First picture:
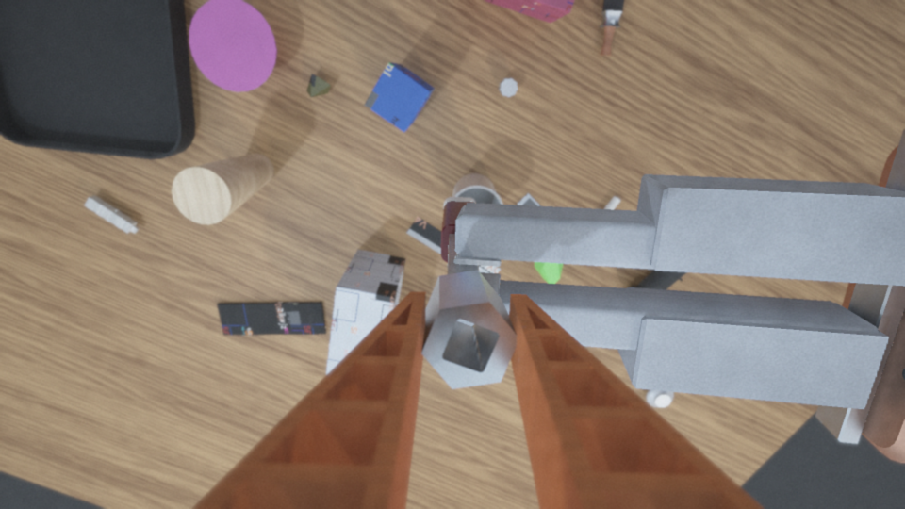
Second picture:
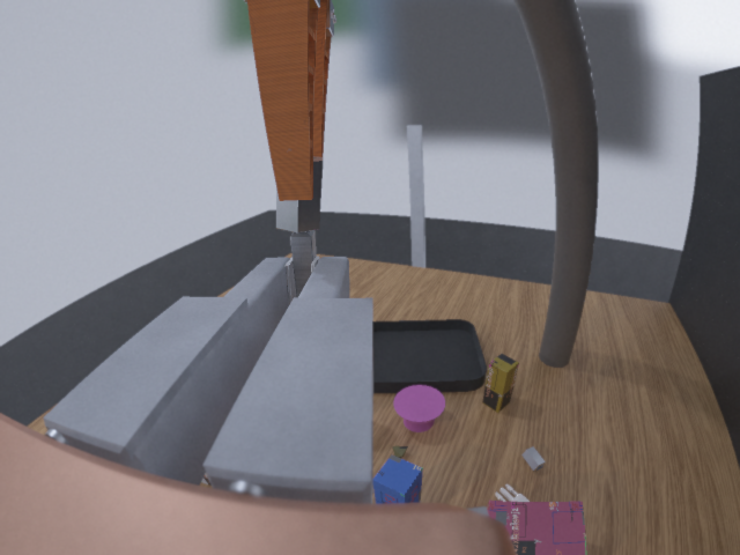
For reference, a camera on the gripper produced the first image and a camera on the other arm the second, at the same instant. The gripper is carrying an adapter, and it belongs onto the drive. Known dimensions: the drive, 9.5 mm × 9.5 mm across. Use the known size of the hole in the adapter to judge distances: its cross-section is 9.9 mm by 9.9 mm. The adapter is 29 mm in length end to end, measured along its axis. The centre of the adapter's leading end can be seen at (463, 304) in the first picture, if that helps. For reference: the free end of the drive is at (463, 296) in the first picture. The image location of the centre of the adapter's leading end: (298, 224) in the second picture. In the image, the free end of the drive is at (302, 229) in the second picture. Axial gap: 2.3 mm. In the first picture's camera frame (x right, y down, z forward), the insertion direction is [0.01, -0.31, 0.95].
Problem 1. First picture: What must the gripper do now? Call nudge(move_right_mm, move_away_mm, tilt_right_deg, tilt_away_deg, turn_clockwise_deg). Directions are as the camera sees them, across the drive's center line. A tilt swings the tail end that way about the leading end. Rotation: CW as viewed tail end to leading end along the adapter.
nudge(0.1, -1.6, -2, 6, -20)

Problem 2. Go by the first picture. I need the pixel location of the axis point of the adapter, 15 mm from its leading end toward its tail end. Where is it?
(466, 323)

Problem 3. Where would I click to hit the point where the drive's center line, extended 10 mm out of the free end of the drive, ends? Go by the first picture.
(464, 311)

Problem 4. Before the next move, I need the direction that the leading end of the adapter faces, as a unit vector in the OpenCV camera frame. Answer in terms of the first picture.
[-0.02, -0.20, 0.98]

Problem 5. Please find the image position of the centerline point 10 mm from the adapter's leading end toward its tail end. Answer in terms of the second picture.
(298, 202)

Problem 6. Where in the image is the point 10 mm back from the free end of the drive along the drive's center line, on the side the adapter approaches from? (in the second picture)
(300, 207)

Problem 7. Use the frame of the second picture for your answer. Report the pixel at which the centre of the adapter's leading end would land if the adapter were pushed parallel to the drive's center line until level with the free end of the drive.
(298, 229)

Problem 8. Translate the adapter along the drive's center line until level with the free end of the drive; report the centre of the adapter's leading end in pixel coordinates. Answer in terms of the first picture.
(463, 301)
